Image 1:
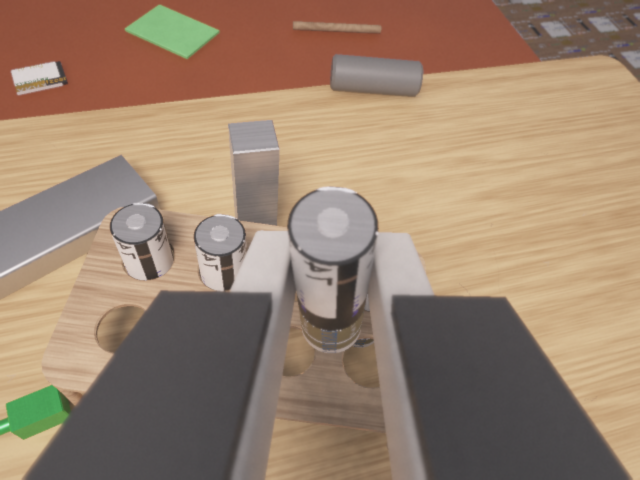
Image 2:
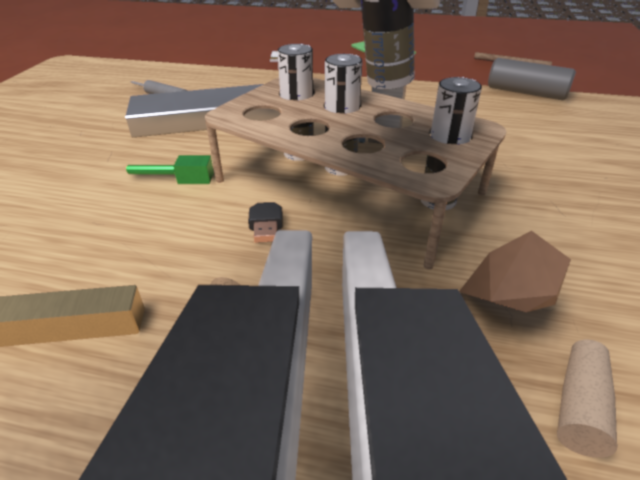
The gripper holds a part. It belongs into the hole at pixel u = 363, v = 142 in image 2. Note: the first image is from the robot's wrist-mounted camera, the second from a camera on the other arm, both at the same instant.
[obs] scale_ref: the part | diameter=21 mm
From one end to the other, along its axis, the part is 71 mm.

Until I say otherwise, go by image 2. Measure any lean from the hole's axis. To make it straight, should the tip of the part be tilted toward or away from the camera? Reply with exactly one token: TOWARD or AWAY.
TOWARD

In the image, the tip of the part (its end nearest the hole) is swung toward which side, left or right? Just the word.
right

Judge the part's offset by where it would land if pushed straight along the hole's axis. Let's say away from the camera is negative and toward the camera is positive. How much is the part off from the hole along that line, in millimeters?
+10 mm

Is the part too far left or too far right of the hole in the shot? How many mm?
Right, 11 mm

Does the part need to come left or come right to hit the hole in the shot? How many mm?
Left, 11 mm

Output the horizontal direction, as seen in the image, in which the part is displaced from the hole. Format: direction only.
right
